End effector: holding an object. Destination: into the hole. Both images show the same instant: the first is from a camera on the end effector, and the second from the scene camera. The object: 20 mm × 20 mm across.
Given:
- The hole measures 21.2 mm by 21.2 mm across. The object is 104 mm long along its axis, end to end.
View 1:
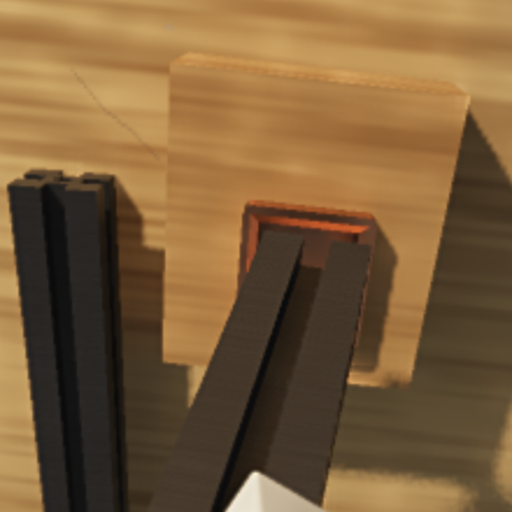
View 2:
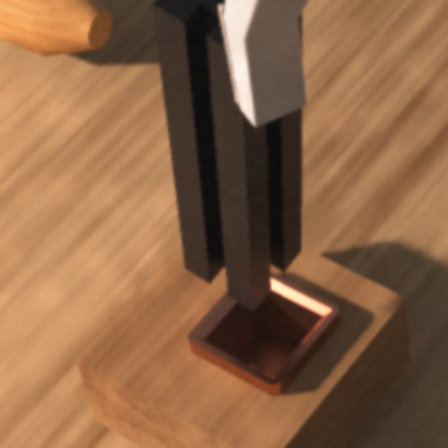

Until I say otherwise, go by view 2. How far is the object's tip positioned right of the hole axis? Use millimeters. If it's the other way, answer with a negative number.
-1.8
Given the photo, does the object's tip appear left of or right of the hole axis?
left
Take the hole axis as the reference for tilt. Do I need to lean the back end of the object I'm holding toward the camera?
No.
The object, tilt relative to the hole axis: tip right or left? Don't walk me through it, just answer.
left
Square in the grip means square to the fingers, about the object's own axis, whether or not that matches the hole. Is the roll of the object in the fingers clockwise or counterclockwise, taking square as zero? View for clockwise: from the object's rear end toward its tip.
counterclockwise
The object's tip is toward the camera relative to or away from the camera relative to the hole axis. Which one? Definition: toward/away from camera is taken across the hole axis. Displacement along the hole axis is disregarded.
away
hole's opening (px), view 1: [302, 281]
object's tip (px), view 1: [312, 289]
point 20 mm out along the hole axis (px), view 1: [299, 311]
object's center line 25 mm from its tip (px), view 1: [291, 357]
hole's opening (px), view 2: [263, 323]
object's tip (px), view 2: [243, 259]
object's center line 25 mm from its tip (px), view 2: [240, 207]
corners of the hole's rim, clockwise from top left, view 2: [254, 276], [323, 311], [272, 371], [203, 334]
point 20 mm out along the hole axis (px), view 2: [253, 272]
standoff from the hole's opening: 20.1 mm
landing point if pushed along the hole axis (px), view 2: [253, 310]
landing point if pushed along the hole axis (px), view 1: [313, 261]
